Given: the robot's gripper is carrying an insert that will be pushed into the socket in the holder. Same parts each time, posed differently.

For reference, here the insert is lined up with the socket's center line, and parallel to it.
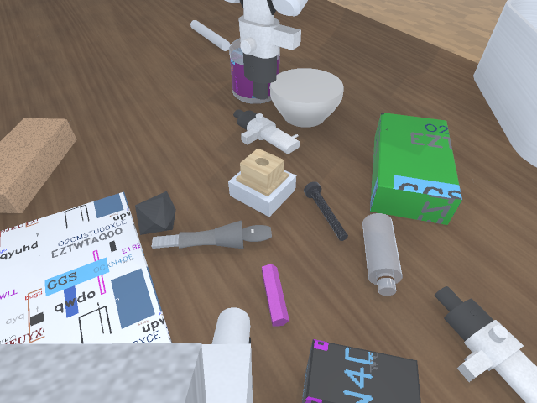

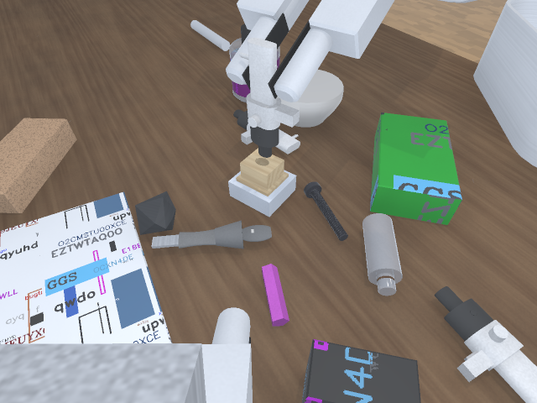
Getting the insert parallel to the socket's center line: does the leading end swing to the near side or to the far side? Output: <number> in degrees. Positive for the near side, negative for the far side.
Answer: 2
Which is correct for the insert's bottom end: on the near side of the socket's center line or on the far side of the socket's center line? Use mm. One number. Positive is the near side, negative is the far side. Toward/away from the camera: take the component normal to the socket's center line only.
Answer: 0.5
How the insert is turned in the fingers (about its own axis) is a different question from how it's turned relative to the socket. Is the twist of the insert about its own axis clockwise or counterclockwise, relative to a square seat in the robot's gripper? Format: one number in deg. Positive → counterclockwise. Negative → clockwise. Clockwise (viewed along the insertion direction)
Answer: 0
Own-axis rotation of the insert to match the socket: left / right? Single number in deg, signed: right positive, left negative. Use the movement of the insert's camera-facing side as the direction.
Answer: 0
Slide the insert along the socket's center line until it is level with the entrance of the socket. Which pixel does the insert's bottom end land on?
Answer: (265, 162)

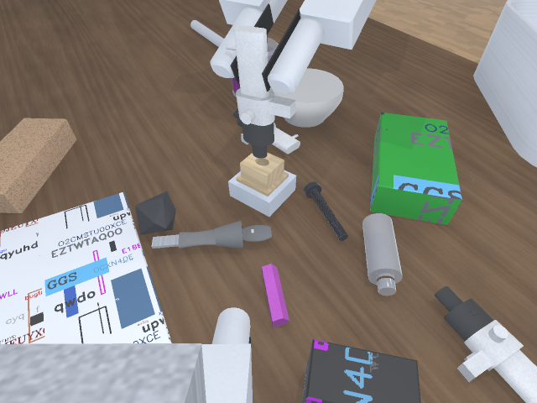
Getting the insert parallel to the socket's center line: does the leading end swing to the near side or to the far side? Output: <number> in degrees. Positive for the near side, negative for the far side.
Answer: -2
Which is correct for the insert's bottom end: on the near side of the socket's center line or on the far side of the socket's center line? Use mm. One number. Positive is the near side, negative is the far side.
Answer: 10.3
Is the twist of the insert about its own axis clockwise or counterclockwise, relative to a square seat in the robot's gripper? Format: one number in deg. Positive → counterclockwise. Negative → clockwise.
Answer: 0
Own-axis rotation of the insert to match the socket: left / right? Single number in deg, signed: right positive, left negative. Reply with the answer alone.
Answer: -8
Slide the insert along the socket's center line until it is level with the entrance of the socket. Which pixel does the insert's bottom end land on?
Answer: (260, 174)

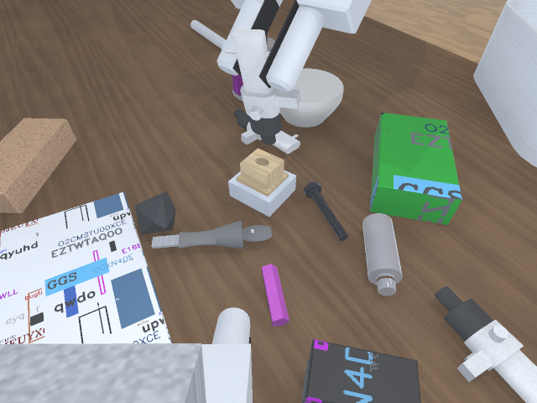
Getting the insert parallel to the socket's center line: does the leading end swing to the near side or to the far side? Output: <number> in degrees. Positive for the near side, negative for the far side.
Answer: 9
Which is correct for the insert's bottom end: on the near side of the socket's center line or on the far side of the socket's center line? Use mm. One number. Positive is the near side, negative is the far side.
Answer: -1.6
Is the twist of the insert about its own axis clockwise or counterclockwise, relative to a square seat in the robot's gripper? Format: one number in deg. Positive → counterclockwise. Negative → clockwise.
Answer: 17
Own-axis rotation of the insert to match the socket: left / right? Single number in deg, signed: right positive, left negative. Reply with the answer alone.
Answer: -17
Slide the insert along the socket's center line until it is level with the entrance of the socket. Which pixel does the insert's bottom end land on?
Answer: (269, 159)

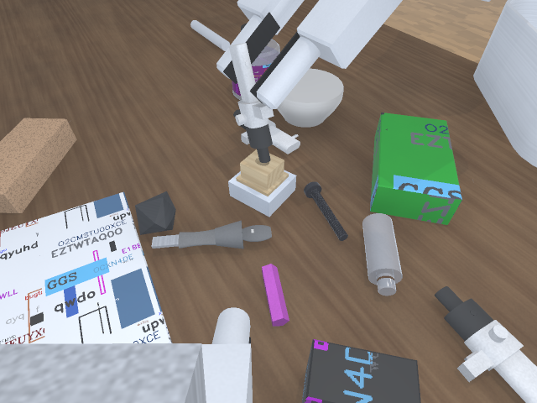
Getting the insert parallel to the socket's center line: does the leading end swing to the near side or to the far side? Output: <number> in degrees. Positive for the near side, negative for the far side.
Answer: -18
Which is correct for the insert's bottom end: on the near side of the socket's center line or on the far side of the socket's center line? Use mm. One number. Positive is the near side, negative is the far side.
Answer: 1.1
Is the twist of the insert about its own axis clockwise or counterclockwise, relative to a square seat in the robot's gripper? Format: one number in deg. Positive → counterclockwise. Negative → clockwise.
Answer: -7
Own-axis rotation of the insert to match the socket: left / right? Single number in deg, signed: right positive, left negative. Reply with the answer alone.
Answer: 27
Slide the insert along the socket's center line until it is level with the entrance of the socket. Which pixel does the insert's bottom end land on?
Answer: (265, 162)

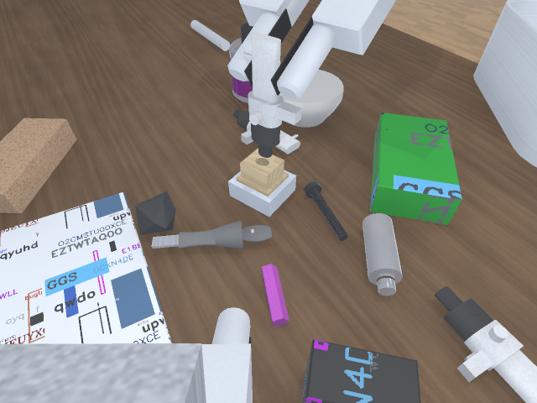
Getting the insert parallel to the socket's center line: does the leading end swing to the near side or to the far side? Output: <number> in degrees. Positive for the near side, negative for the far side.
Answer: 0
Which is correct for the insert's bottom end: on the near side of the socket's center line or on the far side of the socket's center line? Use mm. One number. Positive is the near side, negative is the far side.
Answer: 2.7
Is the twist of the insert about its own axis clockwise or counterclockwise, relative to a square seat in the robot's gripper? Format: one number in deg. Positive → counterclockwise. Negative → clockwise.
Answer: 0
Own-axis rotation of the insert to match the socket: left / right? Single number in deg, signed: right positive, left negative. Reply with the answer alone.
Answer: 0
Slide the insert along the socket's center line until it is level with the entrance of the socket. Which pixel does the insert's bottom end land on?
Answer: (265, 164)

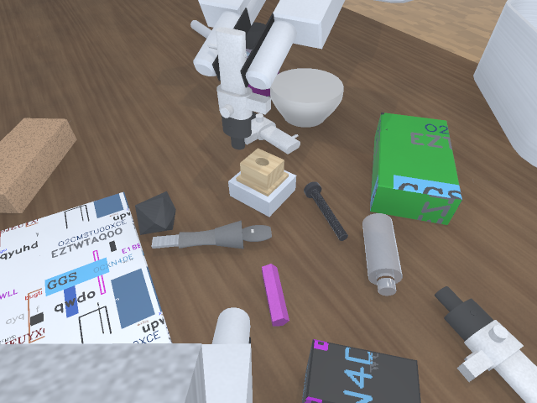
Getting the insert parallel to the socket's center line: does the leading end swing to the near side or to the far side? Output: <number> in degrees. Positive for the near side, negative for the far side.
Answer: 0
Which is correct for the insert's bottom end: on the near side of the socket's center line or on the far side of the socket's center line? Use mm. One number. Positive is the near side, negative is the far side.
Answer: -3.7
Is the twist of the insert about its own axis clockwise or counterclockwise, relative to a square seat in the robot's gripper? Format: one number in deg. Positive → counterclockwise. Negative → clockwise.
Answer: -3
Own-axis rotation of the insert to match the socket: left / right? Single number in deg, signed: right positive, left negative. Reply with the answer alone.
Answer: -8
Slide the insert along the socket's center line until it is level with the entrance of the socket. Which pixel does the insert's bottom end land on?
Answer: (239, 158)

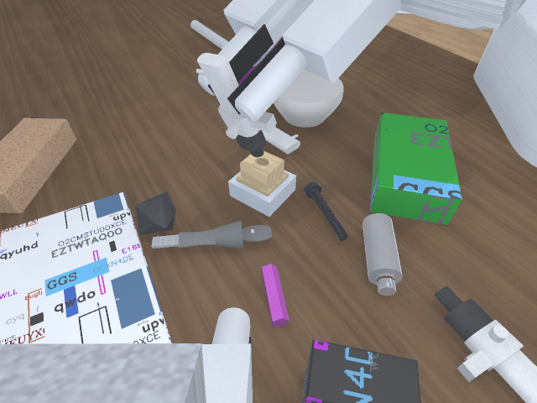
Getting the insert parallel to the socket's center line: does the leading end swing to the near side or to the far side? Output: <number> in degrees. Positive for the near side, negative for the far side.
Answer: 14
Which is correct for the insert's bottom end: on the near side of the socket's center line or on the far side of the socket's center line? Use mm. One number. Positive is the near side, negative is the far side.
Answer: 4.4
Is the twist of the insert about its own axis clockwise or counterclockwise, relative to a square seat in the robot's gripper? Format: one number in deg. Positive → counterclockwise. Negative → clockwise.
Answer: 16
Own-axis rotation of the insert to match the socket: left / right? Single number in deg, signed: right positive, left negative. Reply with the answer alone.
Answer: -3
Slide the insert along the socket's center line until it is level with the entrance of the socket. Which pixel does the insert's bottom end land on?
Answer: (257, 167)
